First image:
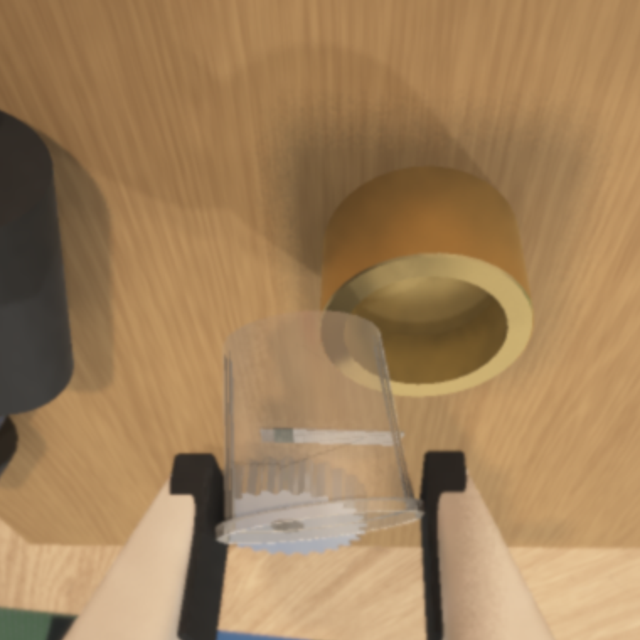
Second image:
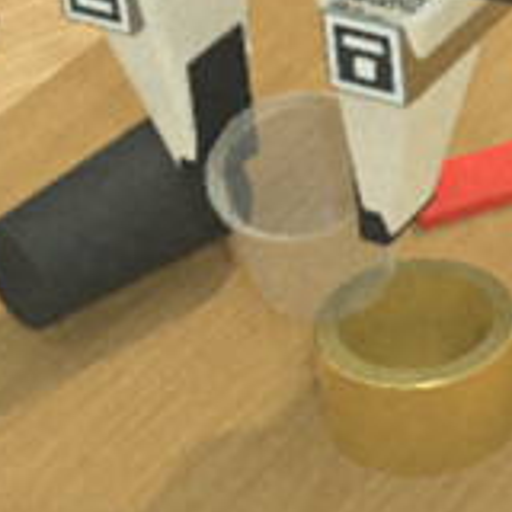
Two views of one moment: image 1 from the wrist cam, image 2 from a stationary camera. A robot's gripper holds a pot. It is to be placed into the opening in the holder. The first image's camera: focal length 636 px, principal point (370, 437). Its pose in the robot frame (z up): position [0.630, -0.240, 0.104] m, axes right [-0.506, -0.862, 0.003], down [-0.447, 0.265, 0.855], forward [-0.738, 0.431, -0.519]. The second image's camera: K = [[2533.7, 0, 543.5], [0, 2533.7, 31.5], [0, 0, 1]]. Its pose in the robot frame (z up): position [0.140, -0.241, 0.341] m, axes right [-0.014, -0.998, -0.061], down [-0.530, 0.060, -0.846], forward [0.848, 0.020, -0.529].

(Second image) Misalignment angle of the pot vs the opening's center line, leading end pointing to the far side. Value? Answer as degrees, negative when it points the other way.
19

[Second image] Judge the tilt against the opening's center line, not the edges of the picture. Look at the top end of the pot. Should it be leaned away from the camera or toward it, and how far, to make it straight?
Away from the camera, 19 degrees

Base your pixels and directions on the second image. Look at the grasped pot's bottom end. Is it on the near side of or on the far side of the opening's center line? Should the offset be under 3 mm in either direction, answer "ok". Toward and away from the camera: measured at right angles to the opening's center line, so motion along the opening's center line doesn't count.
far side

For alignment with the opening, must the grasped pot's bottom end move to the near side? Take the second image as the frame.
yes

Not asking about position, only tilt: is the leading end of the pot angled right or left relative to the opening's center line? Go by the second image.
right
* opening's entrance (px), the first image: (425, 336)
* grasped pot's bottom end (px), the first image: (302, 345)
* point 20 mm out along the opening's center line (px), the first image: (430, 423)
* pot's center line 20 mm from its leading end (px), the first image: (314, 449)
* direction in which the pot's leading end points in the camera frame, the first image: [-0.13, -0.96, 0.23]
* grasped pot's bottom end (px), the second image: (326, 261)
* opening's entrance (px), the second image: (415, 319)
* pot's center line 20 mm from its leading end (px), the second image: (309, 205)
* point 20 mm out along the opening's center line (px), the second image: (406, 239)
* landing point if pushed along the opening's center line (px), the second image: (328, 280)
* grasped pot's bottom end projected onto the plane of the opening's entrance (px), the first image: (303, 325)

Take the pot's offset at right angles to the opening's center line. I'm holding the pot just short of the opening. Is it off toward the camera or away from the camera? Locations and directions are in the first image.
It's off toward the camera.

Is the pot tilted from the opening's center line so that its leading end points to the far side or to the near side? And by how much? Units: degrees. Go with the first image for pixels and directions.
18 deg to the near side

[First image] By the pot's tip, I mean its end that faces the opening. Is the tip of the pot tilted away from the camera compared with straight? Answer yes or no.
no
